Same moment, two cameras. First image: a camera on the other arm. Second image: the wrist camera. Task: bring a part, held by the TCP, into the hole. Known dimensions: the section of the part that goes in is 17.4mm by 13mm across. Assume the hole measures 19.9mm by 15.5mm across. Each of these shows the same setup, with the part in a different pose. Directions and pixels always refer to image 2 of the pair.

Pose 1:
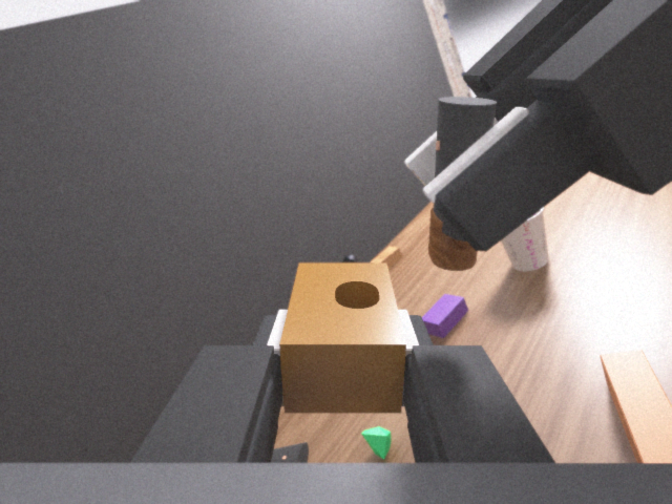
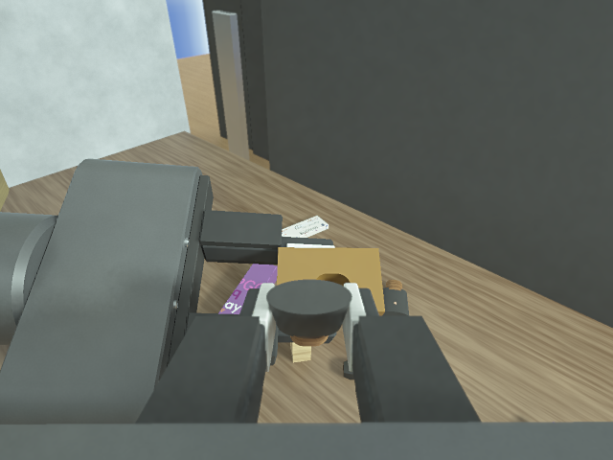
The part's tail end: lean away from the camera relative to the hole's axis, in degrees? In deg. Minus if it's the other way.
1.4
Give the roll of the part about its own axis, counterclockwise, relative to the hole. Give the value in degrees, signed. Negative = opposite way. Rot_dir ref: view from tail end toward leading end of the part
-0.2
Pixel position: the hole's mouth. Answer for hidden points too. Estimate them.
(332, 287)
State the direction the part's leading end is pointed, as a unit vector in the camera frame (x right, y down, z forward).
[-0.01, 0.50, 0.86]

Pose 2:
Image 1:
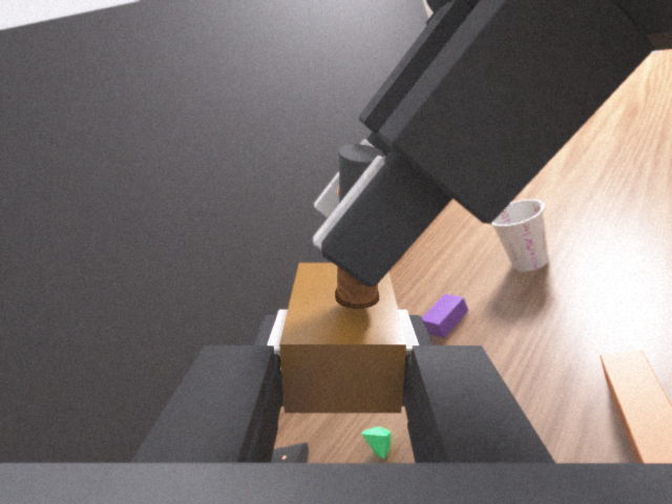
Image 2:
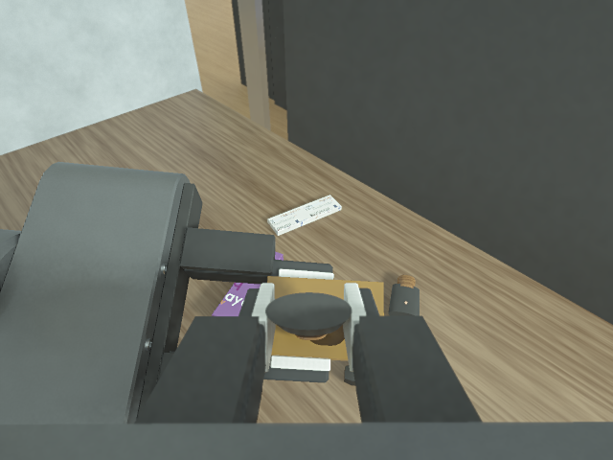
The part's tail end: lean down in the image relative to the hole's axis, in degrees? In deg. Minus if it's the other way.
0.5
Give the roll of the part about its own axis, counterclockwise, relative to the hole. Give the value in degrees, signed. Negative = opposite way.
3.4
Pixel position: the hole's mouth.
(326, 328)
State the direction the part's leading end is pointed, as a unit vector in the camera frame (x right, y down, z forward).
[0.01, 0.35, 0.94]

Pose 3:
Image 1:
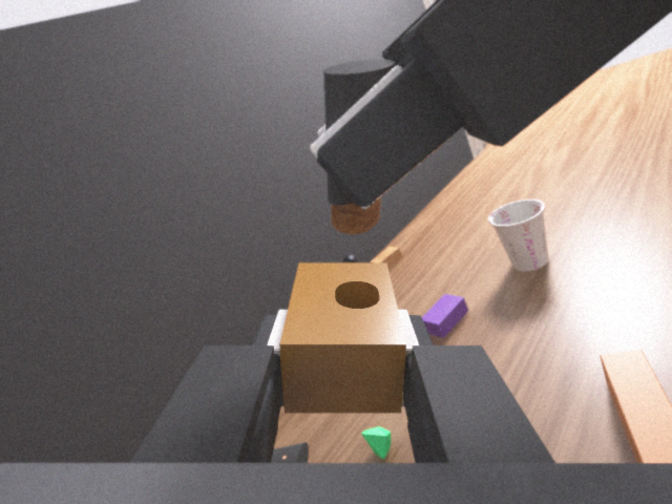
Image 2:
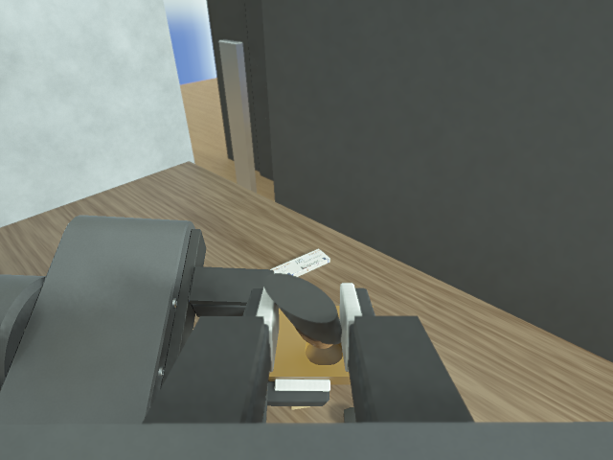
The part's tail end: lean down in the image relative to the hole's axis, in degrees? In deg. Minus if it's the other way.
0.9
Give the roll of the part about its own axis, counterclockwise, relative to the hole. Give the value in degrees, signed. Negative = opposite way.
-31.8
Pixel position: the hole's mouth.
(324, 349)
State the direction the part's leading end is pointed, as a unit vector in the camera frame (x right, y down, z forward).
[0.16, 0.50, 0.85]
